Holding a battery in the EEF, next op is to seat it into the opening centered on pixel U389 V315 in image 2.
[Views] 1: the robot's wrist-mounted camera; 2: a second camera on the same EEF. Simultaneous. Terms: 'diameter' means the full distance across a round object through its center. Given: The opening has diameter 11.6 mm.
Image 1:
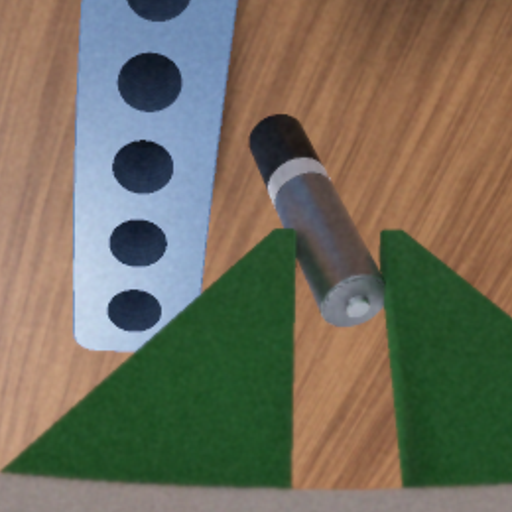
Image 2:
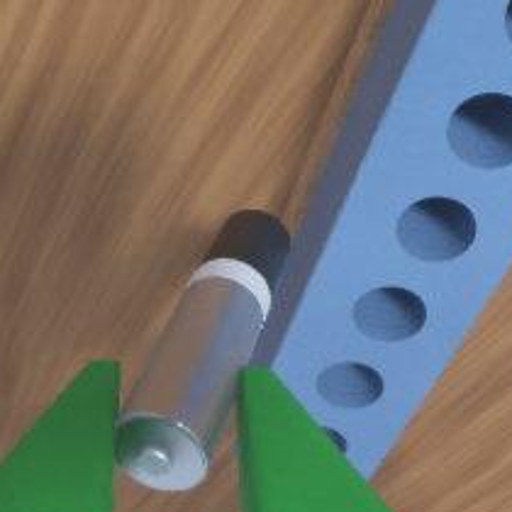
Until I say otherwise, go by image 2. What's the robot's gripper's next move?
Tilt the battery's back end 7° right and 8° to the far side, pivoting on its leading end. Move the battery 20 mm right and 14 mm to the far side. Then push it straight in.
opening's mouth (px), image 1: (149,82)
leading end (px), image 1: (275,137)
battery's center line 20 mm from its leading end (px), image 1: (307,203)
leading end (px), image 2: (255,241)
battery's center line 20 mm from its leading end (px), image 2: (218,319)
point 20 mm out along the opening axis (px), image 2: (392,411)
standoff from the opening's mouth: 2 mm
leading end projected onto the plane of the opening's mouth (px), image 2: (256,231)
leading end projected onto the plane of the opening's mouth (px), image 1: (274,131)
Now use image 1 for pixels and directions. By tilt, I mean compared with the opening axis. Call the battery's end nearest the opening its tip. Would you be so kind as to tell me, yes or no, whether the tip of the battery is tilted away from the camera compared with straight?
No
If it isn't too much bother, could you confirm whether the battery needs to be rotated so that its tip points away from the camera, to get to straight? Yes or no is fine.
Yes
